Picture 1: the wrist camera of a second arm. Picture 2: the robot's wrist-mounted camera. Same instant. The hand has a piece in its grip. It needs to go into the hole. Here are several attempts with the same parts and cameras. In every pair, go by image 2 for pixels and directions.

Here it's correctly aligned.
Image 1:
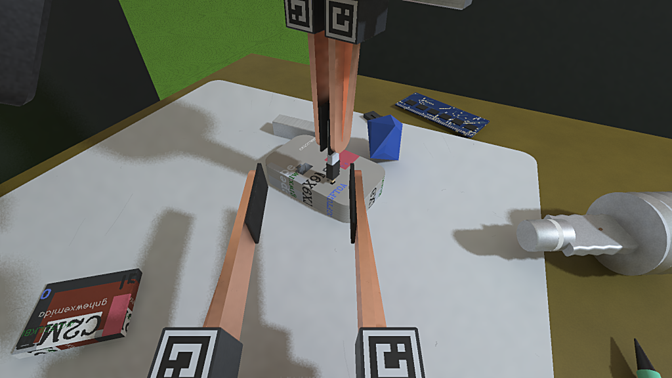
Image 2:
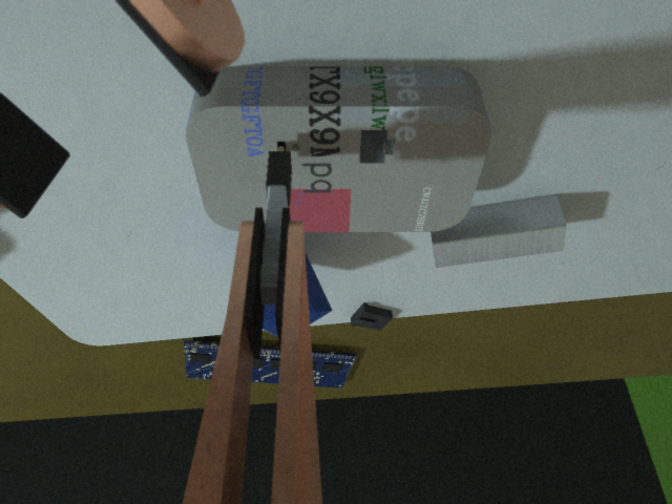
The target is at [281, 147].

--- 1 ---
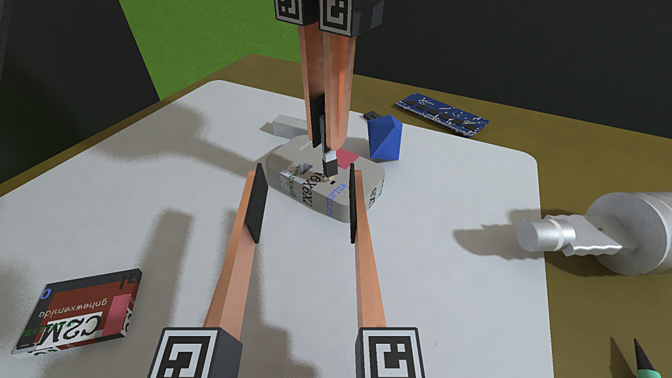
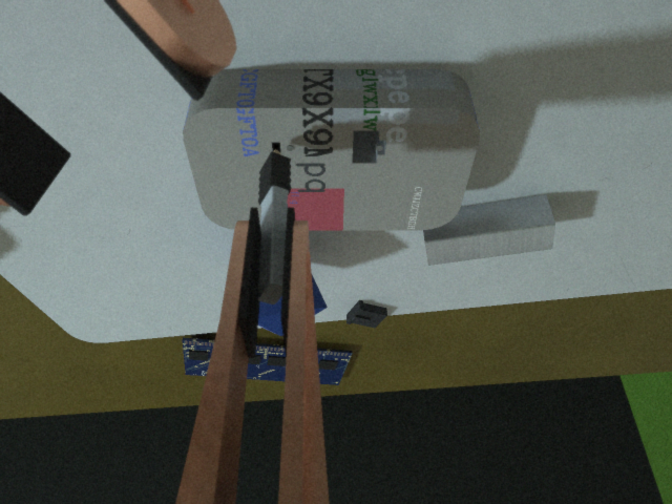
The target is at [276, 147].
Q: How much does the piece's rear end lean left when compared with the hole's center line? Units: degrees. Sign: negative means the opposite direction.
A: -3
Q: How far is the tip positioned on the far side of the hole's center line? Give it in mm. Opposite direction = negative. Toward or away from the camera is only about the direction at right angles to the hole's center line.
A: -1.8
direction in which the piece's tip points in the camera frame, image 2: [-0.05, -0.77, 0.64]

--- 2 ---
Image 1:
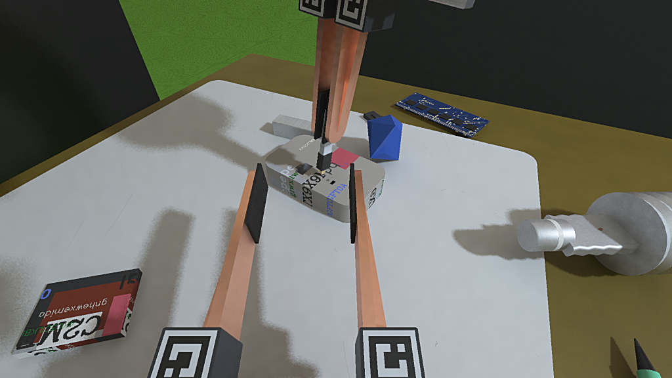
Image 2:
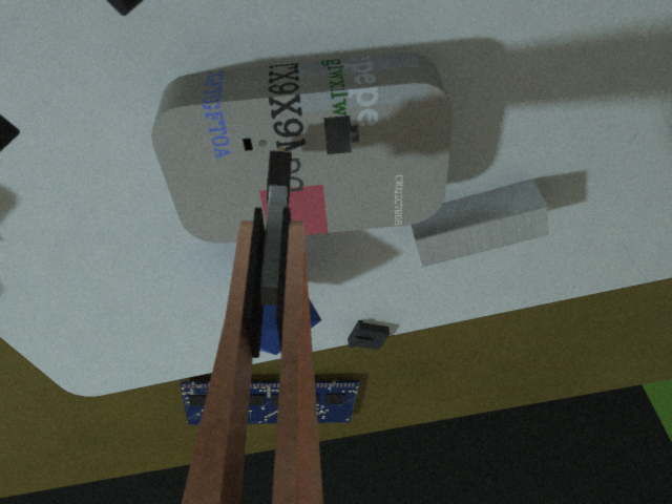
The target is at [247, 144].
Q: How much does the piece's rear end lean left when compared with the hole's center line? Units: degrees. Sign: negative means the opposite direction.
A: 3
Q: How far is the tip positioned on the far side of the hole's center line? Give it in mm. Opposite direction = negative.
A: -1.3
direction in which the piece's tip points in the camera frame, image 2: [0.00, -0.80, 0.60]

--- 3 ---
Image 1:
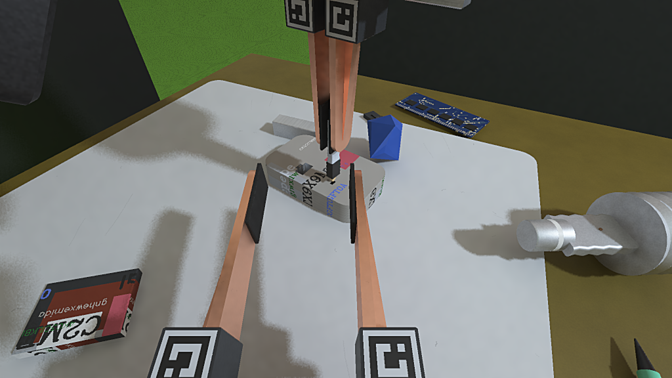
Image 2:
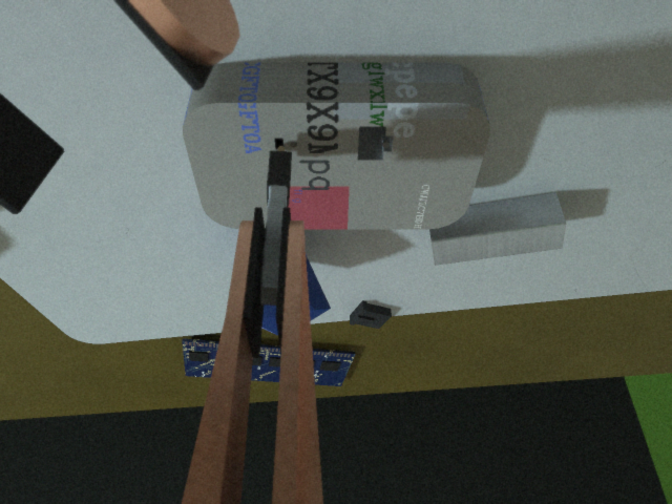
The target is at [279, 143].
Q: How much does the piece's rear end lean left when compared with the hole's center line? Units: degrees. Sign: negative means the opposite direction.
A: 0
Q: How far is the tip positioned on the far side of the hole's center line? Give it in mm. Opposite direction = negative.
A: 1.1
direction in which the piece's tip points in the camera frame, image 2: [0.00, -0.80, 0.60]

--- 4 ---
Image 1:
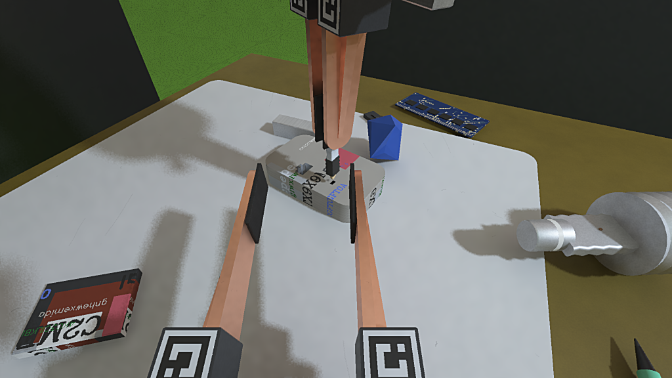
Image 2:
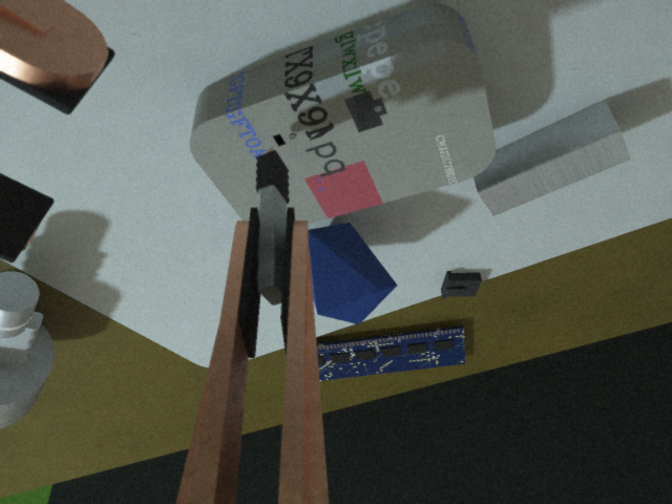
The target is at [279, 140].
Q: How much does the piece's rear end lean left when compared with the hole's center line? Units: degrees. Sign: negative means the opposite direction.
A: -2
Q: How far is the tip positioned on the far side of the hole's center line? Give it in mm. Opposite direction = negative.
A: -0.9
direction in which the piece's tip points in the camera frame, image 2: [-0.06, -0.79, 0.61]
